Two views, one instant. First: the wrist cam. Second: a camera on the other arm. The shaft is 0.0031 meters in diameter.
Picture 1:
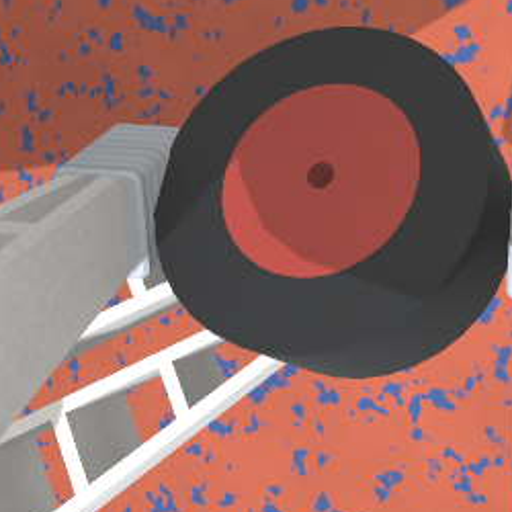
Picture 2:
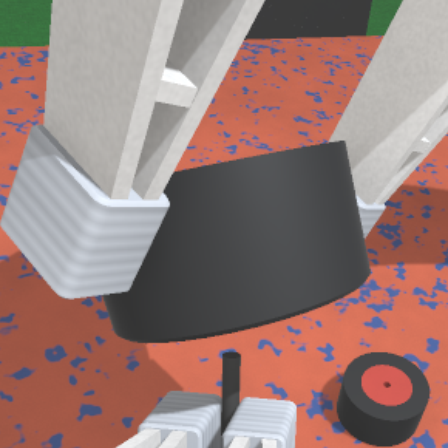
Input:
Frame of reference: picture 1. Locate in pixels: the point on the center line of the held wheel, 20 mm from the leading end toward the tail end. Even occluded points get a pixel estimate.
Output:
(325, 179)
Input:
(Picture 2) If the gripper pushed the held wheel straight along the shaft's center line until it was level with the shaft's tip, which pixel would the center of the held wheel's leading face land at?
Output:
(245, 357)
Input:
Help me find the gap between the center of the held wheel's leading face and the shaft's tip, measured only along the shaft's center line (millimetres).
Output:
10 mm
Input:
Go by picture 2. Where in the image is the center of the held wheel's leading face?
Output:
(247, 300)
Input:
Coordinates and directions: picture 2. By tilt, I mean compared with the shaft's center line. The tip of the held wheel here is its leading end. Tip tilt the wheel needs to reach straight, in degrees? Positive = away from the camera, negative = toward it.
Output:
+5°
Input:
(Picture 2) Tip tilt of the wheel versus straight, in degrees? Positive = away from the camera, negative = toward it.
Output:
-5°
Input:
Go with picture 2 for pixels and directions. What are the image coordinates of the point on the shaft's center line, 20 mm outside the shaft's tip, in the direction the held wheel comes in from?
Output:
(234, 240)
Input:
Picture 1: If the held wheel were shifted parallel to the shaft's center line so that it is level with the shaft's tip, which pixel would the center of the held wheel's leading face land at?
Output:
(390, 226)
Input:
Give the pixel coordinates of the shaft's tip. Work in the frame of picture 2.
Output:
(231, 354)
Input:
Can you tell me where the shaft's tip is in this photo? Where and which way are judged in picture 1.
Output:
(387, 209)
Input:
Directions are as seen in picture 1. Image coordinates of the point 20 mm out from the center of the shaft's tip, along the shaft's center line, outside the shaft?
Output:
(355, 205)
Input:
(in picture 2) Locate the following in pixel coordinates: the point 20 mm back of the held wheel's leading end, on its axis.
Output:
(215, 178)
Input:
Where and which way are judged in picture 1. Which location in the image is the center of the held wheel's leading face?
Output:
(375, 225)
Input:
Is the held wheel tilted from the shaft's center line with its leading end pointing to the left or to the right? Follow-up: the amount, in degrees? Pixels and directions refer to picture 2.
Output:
right, 16°
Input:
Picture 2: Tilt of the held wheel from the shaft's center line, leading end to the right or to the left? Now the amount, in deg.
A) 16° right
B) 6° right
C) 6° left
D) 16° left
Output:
A
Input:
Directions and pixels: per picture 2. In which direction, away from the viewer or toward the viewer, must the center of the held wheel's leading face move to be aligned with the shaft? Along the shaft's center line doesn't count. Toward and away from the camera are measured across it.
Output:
away
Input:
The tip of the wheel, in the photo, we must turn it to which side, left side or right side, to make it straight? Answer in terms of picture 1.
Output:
left
